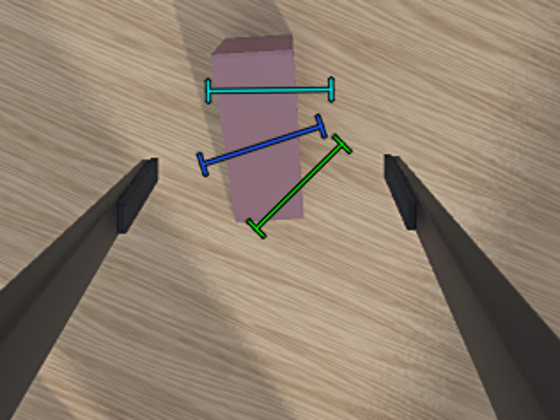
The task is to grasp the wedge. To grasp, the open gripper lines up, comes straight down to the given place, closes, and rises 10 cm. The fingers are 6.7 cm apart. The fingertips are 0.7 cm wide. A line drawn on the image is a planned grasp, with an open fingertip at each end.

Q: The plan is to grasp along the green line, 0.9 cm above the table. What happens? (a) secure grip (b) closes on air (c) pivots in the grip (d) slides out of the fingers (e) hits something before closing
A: d
